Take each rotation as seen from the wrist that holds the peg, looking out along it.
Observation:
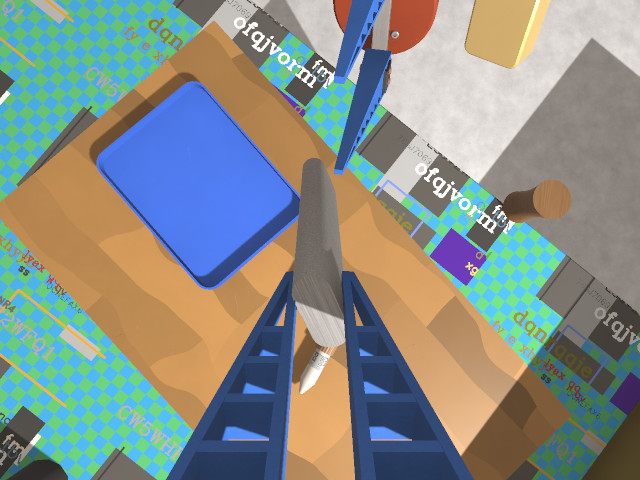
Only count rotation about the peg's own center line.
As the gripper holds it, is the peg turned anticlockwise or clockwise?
Anticlockwise

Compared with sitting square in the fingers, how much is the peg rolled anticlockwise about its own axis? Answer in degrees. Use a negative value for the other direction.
21.2
